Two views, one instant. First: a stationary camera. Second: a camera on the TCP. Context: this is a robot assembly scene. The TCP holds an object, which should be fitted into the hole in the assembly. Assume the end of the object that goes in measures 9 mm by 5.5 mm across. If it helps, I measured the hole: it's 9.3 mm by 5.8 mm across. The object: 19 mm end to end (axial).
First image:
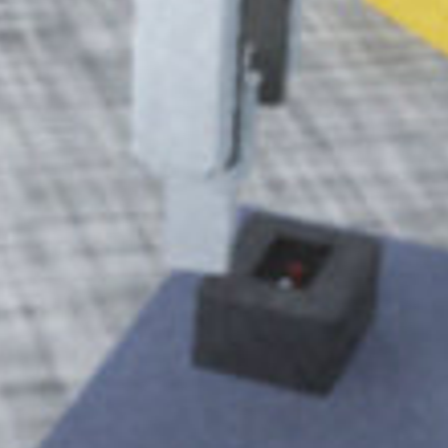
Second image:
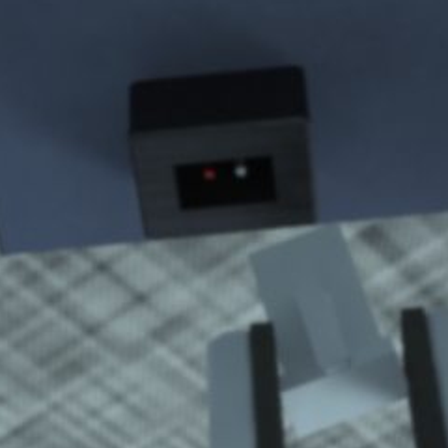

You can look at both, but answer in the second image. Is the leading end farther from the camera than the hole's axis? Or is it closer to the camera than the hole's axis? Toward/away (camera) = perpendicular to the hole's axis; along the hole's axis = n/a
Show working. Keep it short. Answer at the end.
The second image: leading end at [299, 255], hole at [225, 183]
The first image: leading end at [201, 242], hole at [291, 261]
Let g be the gap along the axis, d the offset away from the second image's camera, and s the offset to the right in the second image
s ≈ 6.5 mm
In the second image it looks 7.2 mm out along the axis: 0.65 g + 0.76 d - 0.02 s = 7.2
In the first image it looks -8.3 mm across the axis (right is positive): -0.96 d - 0.29 s = -8.3
Solving: g = 3.5 mm, d = 6.7 mm
Answer: Farther
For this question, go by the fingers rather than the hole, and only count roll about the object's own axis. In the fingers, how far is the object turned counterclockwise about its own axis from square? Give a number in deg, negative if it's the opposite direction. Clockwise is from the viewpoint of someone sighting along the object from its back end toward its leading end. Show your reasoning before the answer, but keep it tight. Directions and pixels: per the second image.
Across its leading end, its midline runs from [255, 272] to [344, 239]
Square in the fingers, that would run from [253, 265] to [346, 246]
So it's rolled about 12° counterclockwise
Answer: +12
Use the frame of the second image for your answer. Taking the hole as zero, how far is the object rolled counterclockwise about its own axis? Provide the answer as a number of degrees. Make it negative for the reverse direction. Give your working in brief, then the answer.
Across its leading end, its midline runs from [255, 272] to [344, 239]
Matched to the hole, that would run from [253, 265] to [346, 246]
So it's rolled about 12° counterclockwise
Answer: +12
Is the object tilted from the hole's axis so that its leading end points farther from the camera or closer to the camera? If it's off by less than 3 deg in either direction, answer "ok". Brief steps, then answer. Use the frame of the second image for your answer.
If it were straight, the object would be seen about 43° from end-on
It's seen about 42° from end-on
Its back end leans 43 - 42 = 1° closer to the camera, so its leading end points farther from the camera
Answer: ok
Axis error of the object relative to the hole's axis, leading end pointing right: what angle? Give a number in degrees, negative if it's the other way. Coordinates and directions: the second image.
-9
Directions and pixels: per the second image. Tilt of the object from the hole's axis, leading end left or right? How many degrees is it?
9 deg left
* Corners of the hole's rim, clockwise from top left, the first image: [277, 233], [336, 246], [306, 291], [245, 277]
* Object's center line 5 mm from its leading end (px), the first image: [203, 198]
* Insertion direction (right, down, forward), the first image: [-0.01, 0.89, 0.45]
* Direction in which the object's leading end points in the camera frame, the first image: [0.03, 0.81, 0.58]
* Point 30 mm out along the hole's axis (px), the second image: [237, 425]
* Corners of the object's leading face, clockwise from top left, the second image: [246, 252], [337, 219], [351, 259], [263, 292]
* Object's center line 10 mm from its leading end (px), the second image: [323, 327]
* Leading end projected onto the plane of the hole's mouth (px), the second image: [297, 231]
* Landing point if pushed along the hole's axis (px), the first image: [199, 275]
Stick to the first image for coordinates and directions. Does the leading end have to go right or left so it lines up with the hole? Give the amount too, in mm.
8.3 mm right
